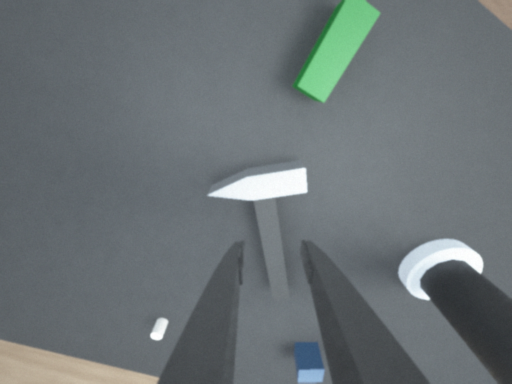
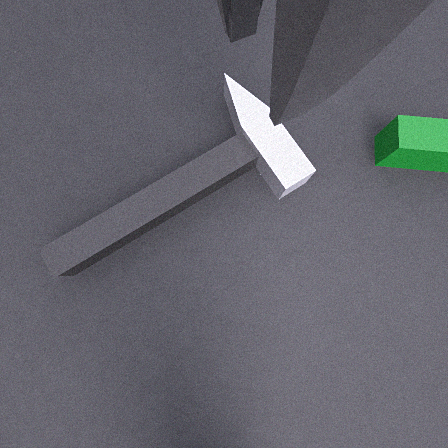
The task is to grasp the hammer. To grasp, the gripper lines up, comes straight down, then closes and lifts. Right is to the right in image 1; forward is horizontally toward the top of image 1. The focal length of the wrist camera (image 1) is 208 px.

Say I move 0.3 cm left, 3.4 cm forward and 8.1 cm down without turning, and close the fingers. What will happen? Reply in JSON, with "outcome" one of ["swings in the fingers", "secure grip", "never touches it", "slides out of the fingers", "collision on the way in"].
{"outcome": "collision on the way in"}

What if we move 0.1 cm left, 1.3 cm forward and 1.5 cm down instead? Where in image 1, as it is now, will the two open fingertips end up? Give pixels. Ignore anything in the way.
(243, 219) and (296, 219)

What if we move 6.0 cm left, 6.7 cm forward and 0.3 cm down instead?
(139, 155) and (207, 154)

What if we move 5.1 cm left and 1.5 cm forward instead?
(170, 230) and (228, 229)
